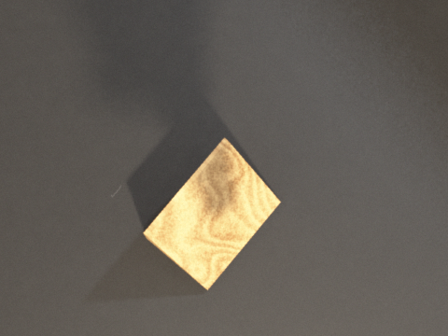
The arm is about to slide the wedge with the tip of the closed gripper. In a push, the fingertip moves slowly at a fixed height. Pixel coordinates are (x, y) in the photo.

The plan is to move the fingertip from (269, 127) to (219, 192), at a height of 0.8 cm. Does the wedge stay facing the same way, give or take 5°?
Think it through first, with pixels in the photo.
In the photo, it goes mostly down.
The center of mass is at (205, 210).
The push's line passes through the center of mass.
Pushing down, through the center of mass, slides it with almost no turn.
Answer: Yes.
